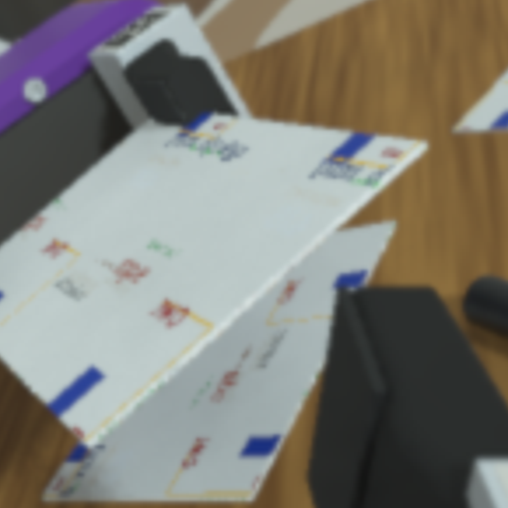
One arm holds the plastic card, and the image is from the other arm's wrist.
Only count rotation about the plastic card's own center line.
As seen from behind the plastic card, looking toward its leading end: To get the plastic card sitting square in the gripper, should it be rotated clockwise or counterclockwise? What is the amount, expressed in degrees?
Counterclockwise, 5°
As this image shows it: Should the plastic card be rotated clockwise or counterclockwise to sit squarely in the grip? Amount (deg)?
Clockwise, 5°
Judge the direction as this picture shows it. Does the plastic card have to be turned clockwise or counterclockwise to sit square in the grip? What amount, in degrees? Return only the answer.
Clockwise, 5°
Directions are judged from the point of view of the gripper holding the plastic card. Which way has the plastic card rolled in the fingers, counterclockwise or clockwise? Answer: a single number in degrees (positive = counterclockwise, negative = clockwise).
-5
